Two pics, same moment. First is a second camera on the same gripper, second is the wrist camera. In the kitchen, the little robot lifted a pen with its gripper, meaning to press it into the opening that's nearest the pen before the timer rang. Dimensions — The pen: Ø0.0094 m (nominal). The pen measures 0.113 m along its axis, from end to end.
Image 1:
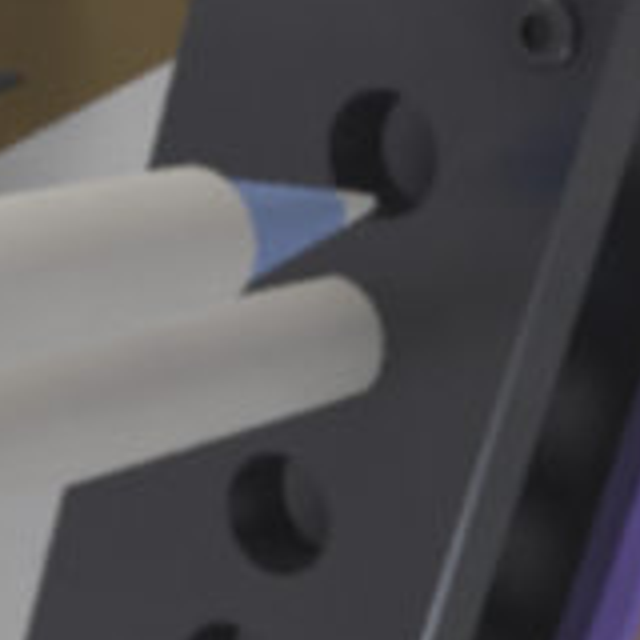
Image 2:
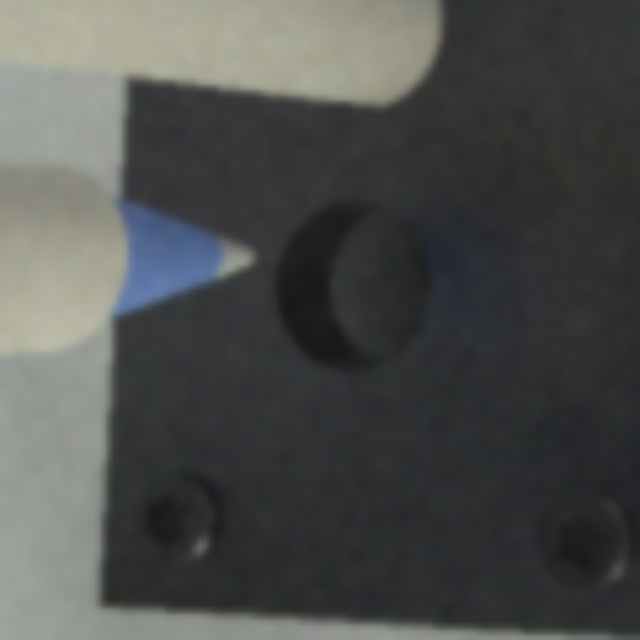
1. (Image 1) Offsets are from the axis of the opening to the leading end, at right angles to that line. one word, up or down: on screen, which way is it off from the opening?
down

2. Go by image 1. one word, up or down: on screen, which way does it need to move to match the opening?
up

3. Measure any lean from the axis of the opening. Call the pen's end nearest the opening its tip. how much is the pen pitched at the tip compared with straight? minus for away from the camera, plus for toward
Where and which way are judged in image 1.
-2°

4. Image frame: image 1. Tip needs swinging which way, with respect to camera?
Toward the camera.

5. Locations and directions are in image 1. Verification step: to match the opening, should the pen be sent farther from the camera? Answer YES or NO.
YES

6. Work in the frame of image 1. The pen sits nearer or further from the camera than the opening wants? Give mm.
Nearer, 2.5 mm.
